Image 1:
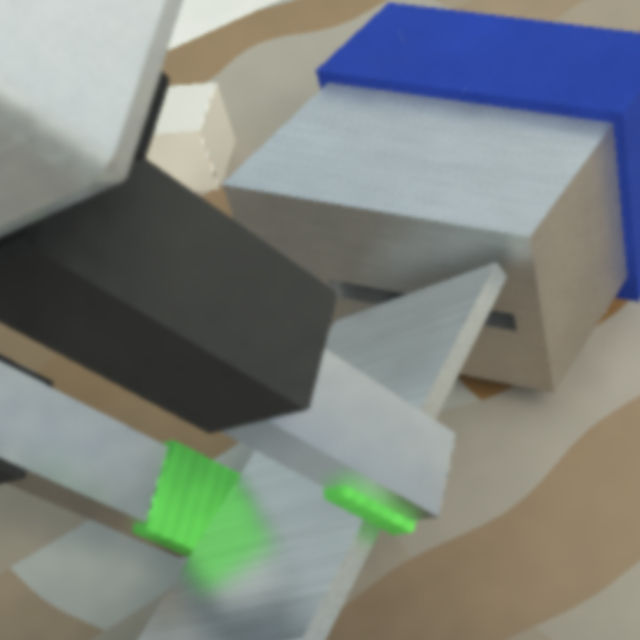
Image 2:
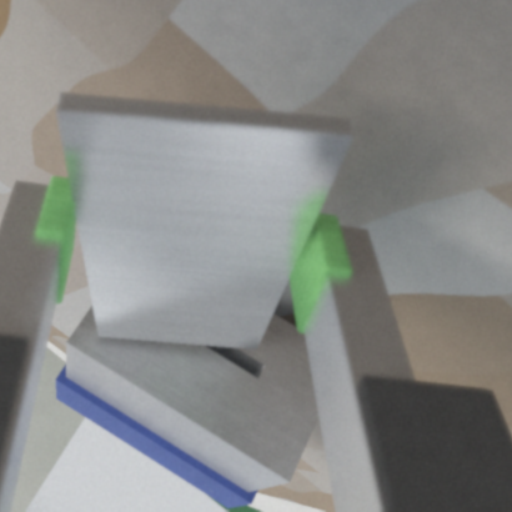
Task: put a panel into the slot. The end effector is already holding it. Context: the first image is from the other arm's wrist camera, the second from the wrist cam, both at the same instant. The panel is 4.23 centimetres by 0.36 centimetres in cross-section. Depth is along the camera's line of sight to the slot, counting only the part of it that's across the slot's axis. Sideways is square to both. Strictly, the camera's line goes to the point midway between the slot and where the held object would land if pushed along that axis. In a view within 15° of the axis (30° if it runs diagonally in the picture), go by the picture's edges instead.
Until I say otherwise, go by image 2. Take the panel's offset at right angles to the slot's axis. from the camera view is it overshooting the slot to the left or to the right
to the left

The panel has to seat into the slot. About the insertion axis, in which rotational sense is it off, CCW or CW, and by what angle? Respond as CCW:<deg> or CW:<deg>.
CCW:26

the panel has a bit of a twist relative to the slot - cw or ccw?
ccw

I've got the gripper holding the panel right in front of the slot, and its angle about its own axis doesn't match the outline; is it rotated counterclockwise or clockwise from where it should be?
It's rotated 26° counterclockwise from where it should be.

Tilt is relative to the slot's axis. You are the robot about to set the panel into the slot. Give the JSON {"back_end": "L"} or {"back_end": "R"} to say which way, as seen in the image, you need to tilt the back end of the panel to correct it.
{"back_end": "R"}

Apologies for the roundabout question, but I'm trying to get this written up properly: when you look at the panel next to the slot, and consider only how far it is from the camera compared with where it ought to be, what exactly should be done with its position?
Move it farther from the camera

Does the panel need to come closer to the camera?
No.
